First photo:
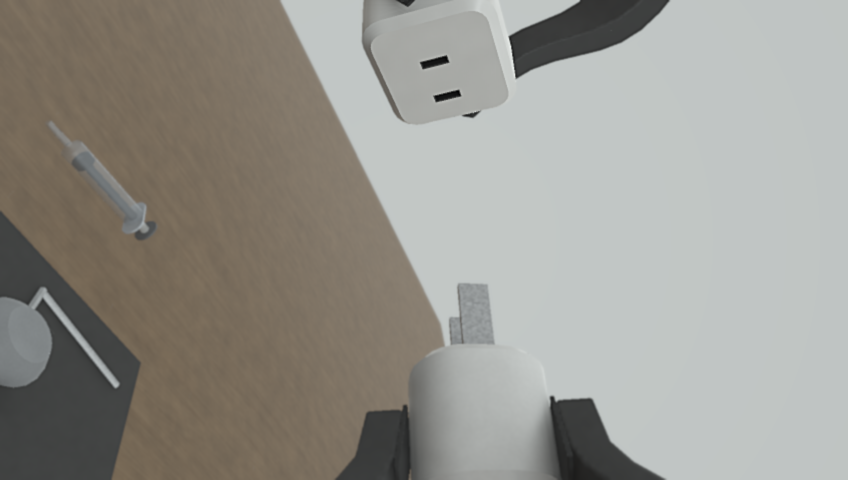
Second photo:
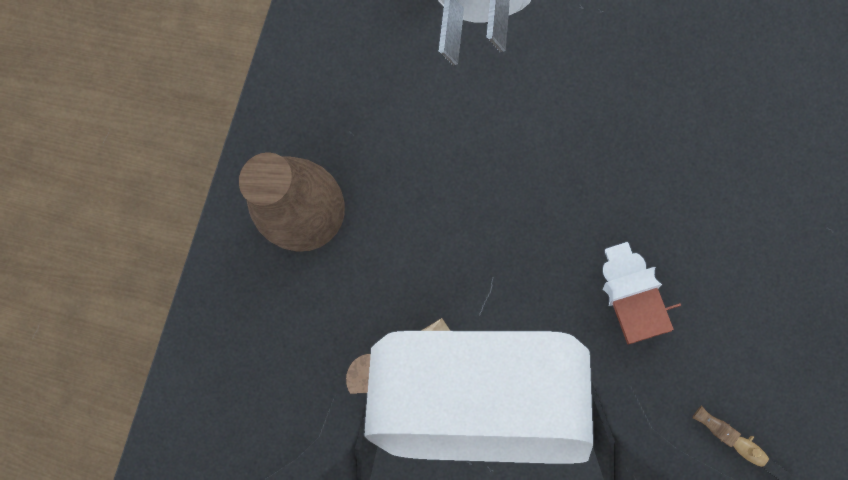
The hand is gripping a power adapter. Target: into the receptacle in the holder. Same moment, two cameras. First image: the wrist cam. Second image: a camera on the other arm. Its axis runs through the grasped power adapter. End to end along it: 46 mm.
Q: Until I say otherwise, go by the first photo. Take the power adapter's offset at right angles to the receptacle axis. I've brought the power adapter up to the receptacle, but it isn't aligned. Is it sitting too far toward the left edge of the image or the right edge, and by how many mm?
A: The right edge, 3 mm
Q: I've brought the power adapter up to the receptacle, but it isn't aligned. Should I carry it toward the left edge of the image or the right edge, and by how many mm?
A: The left edge, 3 mm
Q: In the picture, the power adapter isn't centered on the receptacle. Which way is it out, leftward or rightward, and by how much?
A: Rightward, 3 mm
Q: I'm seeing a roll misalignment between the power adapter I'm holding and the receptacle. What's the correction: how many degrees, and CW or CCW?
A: 24° CCW
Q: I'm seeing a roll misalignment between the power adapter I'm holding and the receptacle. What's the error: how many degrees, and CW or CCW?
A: 24° CW
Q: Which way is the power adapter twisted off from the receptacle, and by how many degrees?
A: Clockwise, 24°
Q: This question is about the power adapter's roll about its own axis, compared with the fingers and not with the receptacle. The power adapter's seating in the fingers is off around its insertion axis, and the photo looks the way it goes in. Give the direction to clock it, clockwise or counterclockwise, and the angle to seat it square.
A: counterclockwise, 12°
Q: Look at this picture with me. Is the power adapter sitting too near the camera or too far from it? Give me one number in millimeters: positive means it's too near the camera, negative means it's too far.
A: -1 mm
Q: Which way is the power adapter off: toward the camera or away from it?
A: Away from the camera, 1 mm.
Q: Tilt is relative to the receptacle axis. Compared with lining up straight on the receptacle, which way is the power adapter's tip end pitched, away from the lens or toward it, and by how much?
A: Away from the lens, 4°
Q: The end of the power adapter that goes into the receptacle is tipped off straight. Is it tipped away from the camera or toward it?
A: away
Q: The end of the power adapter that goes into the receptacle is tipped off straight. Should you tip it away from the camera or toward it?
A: toward
